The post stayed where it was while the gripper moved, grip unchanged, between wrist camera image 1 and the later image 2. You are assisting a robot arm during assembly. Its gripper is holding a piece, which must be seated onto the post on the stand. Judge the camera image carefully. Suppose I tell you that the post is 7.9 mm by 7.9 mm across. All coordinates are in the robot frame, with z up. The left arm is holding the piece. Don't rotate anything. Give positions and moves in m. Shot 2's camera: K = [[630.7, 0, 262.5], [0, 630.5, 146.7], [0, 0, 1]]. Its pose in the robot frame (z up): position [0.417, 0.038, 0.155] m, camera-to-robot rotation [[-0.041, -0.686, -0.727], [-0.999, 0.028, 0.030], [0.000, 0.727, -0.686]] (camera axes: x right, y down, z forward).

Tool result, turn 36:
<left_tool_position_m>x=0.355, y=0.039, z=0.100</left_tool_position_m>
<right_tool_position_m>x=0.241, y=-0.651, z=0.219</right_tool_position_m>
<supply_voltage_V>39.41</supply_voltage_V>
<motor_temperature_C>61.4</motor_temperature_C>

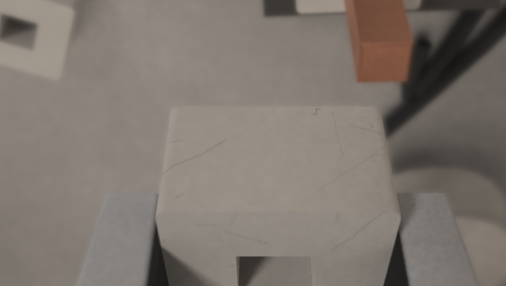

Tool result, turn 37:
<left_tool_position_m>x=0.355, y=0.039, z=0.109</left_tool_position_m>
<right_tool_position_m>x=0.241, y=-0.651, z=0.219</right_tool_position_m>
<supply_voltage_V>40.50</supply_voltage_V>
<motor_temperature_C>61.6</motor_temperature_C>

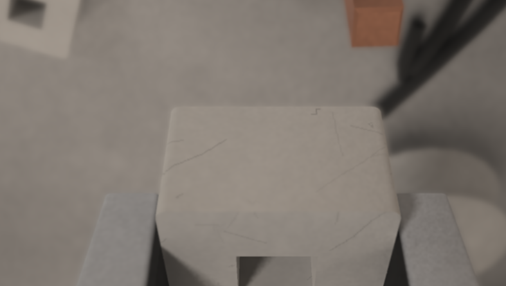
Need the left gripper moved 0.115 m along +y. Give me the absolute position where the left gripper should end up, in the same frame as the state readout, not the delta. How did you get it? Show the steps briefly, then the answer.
Now at x=0.355, y=0.039, z=0.109
Move by x=0.000, y=0.115, z=0.000
x: 0.355 + 0.000 = 0.355
y: 0.039 + 0.115 = 0.154
z: 0.109 + 0.000 = 0.109
=> x=0.355, y=0.154, z=0.109
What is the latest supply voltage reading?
40.50 V
